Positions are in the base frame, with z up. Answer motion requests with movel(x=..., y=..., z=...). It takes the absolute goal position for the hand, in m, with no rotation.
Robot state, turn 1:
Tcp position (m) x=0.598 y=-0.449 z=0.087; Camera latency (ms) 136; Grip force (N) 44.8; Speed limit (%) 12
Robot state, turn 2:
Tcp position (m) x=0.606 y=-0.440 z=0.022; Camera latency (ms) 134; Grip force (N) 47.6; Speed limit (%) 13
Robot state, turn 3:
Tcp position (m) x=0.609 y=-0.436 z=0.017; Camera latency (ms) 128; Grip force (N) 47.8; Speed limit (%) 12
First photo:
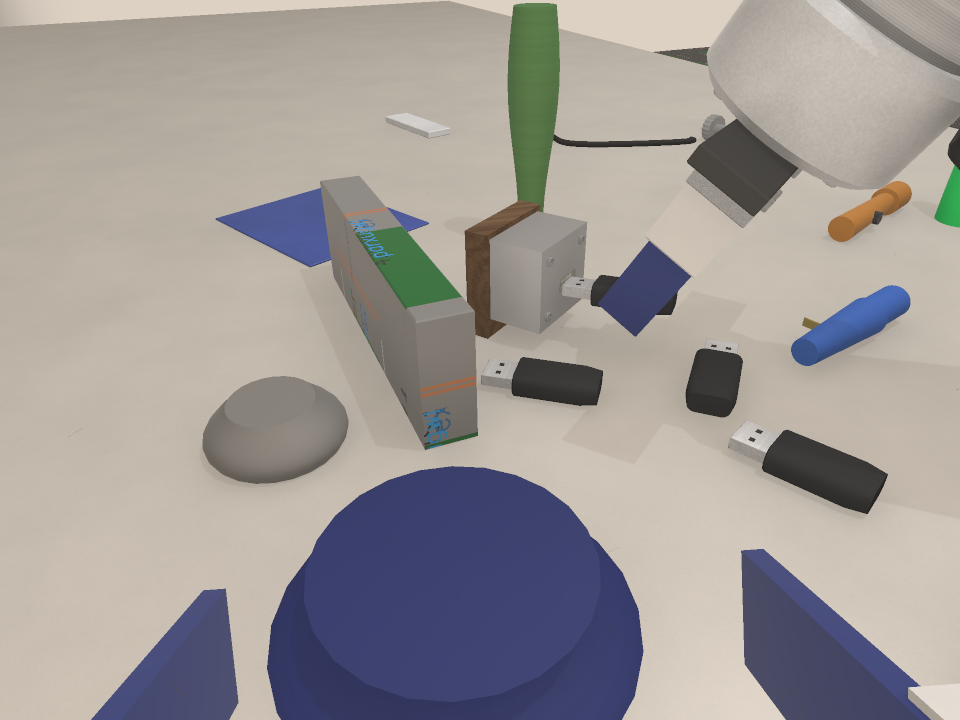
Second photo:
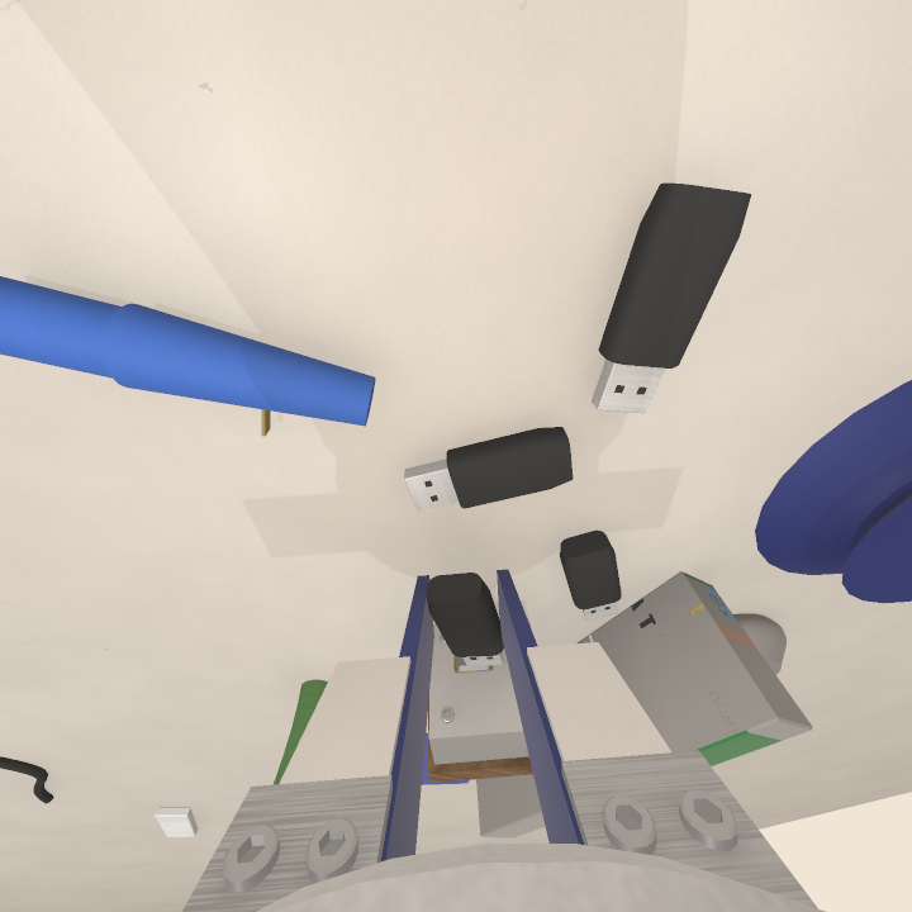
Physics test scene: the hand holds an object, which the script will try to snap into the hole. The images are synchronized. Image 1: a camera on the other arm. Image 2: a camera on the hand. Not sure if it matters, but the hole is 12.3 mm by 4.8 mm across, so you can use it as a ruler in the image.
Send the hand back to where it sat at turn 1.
movel(x=0.598, y=-0.449, z=0.087)
